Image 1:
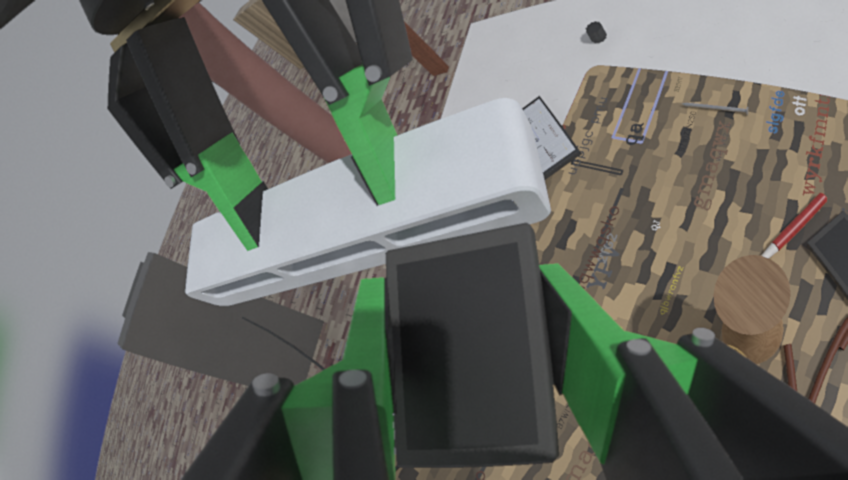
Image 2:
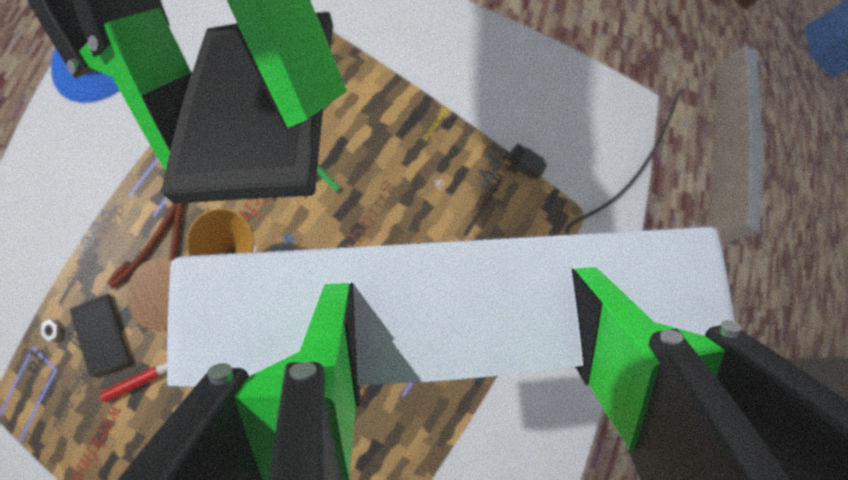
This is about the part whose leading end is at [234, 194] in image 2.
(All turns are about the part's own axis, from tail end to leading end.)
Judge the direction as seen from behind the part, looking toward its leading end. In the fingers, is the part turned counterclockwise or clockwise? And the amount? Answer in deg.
counterclockwise, 25°
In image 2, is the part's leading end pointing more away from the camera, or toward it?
toward
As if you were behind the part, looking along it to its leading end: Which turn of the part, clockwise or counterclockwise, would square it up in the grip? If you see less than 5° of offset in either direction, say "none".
clockwise
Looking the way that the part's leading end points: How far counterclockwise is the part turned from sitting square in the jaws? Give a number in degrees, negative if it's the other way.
+25
